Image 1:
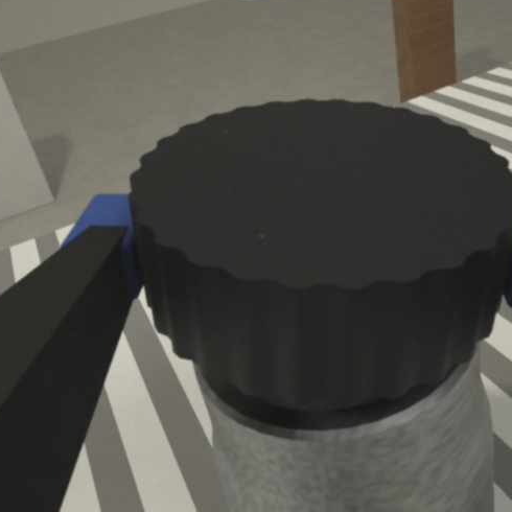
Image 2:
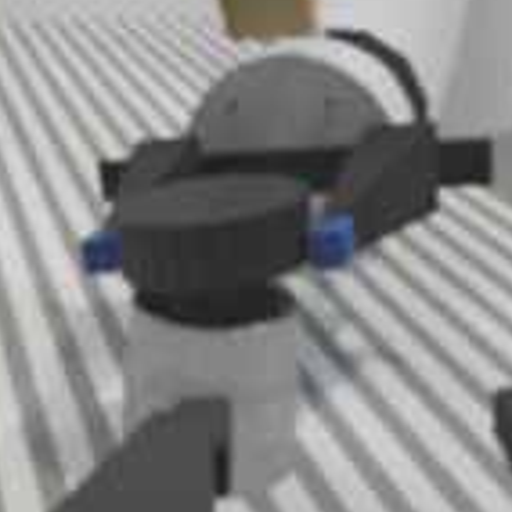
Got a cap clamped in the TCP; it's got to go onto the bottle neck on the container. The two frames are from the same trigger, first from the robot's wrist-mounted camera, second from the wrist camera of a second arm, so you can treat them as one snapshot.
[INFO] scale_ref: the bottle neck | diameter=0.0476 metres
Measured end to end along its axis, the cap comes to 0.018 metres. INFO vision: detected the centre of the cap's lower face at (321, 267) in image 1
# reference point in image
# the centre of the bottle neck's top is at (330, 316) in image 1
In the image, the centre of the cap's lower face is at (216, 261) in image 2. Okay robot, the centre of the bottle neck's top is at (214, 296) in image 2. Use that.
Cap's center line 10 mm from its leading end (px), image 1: (322, 214)
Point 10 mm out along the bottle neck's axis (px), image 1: (322, 268)
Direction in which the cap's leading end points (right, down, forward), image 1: [0.00, 0.86, 0.51]
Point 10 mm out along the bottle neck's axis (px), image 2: (215, 262)
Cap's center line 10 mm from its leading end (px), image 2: (212, 226)
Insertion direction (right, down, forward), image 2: [-0.03, 0.90, 0.44]
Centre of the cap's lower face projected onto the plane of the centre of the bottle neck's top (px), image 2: (214, 296)
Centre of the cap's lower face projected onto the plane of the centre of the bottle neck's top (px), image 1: (330, 317)
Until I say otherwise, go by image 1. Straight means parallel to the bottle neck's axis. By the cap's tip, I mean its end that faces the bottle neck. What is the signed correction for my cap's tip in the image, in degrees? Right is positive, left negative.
9.0°
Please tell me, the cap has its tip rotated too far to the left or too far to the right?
Too far to the left.
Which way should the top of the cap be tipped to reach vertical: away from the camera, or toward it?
away
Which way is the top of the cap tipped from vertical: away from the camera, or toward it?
toward
